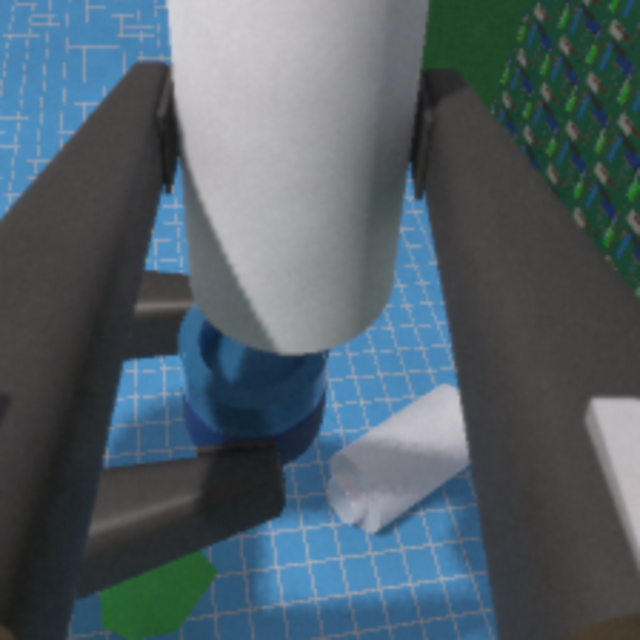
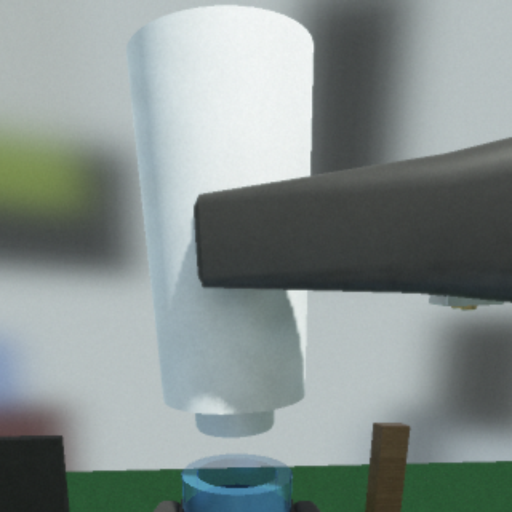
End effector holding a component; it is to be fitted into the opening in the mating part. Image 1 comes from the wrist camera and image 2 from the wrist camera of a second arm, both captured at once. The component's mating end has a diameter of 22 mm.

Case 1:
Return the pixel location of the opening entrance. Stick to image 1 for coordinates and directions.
(254, 337)
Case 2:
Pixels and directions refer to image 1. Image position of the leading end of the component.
(291, 298)
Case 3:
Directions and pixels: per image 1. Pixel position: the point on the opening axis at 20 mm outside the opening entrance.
(254, 271)
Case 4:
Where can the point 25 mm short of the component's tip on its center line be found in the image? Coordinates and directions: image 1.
(293, 203)
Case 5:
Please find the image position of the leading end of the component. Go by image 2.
(235, 426)
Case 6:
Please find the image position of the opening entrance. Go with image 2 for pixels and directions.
(237, 472)
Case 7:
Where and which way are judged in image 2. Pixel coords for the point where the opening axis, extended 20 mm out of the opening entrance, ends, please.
(237, 400)
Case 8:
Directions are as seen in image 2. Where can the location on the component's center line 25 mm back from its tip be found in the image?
(231, 333)
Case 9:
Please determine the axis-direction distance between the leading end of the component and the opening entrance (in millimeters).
11.1
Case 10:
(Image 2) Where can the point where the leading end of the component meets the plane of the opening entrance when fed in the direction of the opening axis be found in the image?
(235, 463)
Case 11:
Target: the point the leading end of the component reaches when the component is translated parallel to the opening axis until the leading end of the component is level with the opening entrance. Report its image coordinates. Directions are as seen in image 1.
(289, 334)
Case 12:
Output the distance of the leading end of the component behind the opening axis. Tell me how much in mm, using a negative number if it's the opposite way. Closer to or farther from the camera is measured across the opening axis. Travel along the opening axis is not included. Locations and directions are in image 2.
7.0
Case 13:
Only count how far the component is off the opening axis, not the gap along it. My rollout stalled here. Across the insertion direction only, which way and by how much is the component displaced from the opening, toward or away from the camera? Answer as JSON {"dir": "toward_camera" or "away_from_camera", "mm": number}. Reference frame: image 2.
{"dir": "away_from_camera", "mm": 7.0}
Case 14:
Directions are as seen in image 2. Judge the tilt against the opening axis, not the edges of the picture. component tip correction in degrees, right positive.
-2
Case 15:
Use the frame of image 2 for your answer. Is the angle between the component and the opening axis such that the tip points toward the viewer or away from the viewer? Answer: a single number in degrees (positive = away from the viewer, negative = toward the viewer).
1
